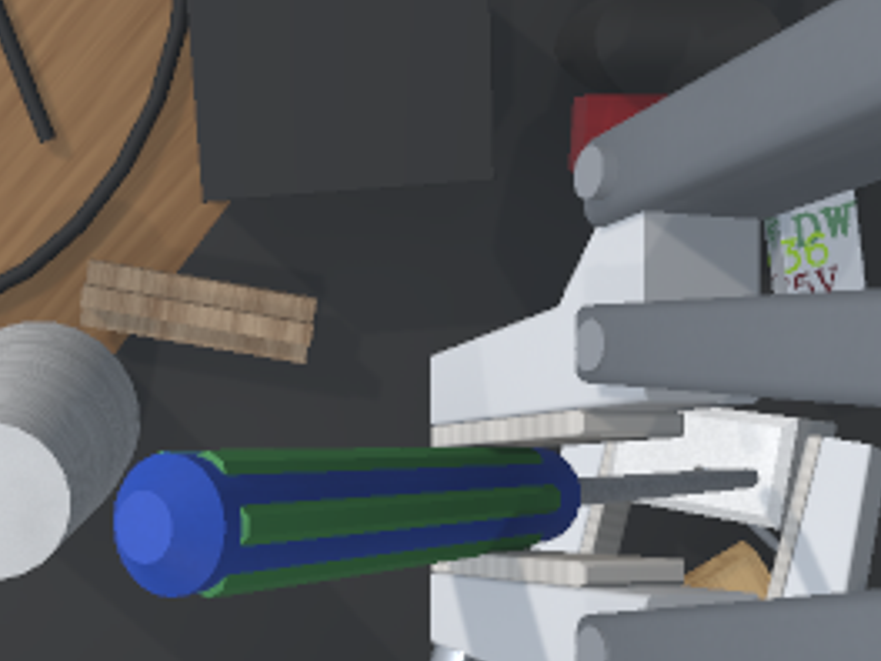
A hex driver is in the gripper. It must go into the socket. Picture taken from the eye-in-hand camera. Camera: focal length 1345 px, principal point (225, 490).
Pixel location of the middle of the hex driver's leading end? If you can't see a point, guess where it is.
(749, 477)
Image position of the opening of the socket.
(700, 477)
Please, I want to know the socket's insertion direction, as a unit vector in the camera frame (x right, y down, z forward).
[0.66, 0.00, 0.75]
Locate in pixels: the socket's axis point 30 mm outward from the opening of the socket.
(627, 475)
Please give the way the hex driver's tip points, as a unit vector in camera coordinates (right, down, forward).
[0.61, -0.03, 0.79]
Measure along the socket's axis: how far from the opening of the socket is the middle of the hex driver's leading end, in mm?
5.6 mm
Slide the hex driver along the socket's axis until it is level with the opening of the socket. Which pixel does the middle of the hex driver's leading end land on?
(761, 478)
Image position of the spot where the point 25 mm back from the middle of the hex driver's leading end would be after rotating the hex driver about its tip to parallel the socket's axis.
(690, 476)
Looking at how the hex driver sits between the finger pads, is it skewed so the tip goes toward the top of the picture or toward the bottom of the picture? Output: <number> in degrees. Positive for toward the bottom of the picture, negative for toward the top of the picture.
-2.0
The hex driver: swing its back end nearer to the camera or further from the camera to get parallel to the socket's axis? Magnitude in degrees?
3.8 deg further
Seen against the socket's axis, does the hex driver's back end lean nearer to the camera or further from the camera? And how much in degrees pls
3.8 deg nearer
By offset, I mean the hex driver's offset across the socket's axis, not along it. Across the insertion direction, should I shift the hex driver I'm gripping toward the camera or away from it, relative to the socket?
I should shift it away from the camera.
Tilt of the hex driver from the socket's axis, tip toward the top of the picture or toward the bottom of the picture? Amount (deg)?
1.9 deg up
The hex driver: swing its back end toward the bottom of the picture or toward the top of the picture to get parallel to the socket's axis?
Up
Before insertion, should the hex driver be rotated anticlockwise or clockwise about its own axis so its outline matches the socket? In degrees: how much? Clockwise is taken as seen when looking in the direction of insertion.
Hard to tell from this view: probably between 15.0 deg clockwise and 24.0 deg anticlockwise. I'd look again from closer, or from another side.
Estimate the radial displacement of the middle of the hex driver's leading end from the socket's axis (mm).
10.7
